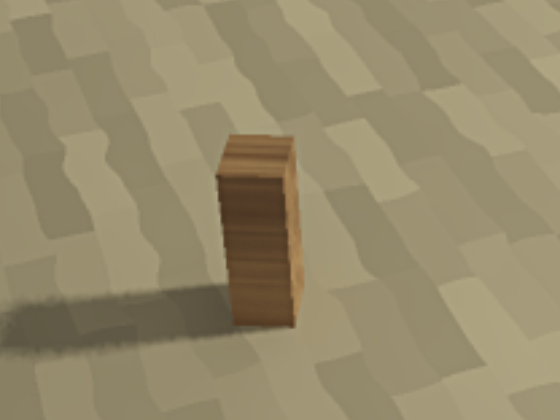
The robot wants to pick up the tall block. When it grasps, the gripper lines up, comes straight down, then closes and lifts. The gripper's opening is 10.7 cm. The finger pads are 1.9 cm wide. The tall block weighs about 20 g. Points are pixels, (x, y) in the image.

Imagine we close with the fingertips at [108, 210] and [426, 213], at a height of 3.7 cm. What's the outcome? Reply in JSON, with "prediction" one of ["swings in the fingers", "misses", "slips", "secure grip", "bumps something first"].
{"prediction": "secure grip"}
